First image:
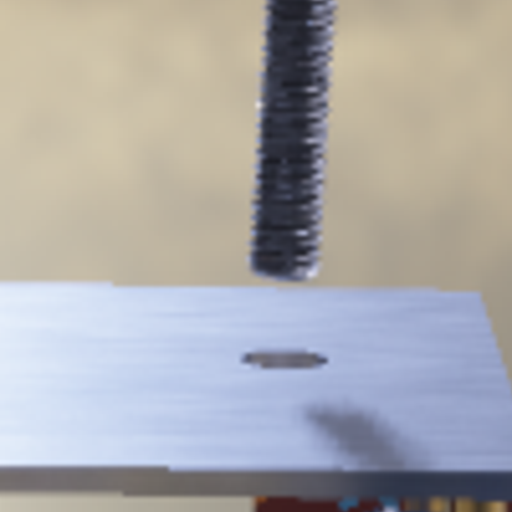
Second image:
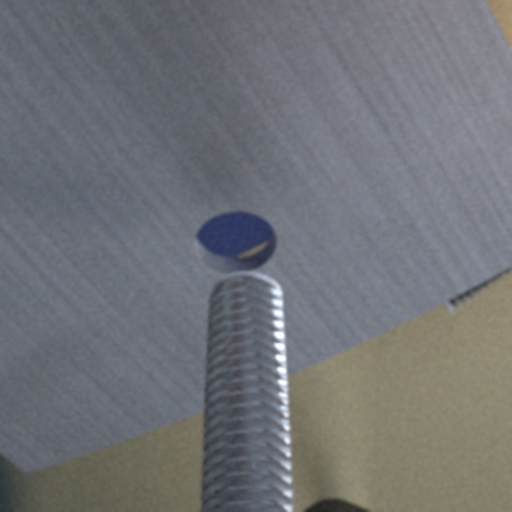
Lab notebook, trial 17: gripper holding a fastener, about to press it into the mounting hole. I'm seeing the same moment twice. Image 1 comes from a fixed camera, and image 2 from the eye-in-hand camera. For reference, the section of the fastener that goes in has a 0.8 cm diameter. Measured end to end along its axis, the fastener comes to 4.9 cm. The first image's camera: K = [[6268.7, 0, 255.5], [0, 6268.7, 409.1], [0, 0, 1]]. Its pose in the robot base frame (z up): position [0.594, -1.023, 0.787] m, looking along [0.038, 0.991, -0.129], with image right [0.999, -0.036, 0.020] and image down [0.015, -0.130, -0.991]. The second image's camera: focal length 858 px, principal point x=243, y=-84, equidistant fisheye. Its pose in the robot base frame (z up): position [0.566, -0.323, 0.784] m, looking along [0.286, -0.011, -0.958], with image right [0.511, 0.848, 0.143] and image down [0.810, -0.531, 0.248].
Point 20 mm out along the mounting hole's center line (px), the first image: x=288, y=179
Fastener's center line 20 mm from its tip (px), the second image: x=246, y=450
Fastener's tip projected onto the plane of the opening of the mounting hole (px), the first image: x=281, y=357
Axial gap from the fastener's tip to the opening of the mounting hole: 10 mm
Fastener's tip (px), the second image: x=245, y=294
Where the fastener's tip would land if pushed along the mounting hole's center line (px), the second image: x=240, y=238
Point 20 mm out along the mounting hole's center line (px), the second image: x=246, y=369
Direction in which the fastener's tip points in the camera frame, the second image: [0.00, -0.37, 0.93]
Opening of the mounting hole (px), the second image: x=235, y=243
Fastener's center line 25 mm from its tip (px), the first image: x=297, y=49
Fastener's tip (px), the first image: x=283, y=271
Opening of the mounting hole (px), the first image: x=284, y=359
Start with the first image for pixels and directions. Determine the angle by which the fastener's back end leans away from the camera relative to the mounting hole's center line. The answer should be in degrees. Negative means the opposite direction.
-5
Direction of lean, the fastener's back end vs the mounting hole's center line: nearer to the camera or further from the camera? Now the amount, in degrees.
Nearer, 5 deg
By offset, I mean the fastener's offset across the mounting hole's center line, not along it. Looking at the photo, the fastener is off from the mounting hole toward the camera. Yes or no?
No
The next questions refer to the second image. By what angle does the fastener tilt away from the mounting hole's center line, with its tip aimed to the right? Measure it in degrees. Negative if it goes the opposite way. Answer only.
4
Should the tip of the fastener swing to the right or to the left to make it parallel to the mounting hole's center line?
Left
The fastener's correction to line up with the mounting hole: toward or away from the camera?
Away
